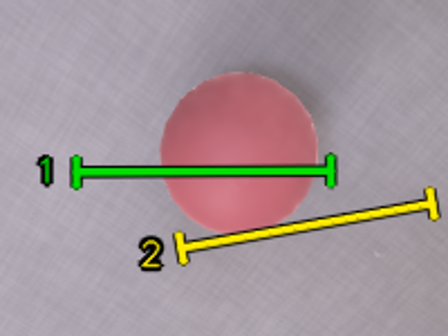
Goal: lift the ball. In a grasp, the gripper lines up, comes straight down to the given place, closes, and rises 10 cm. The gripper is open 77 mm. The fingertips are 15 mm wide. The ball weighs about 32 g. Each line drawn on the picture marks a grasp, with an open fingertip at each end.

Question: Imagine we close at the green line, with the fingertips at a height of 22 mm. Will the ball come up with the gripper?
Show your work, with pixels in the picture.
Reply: Open fingertips: (76, 172) and (330, 170)
Way in: clear.
The fingers overlap it by 25 mm from their tips.
Width at the pads: 46 mm
Once gripped, the pads press on it head-on.
Weight: about 32 g
Center of mass: (238, 155), 5 mm horizontally from the middle of where it's gripped
The pads can hold that.
Answer: Yes.
